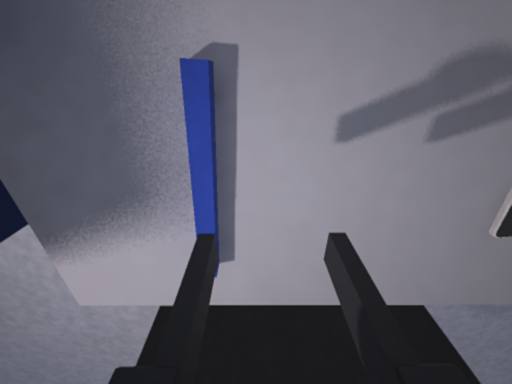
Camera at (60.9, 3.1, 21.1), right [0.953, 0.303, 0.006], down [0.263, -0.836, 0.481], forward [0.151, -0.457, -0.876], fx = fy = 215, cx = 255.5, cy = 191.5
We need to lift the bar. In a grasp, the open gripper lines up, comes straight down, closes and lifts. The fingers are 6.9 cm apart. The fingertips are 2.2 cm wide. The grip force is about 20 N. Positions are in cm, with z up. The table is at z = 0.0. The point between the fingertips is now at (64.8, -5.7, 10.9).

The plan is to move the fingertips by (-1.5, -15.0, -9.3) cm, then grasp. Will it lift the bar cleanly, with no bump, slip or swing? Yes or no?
Yes
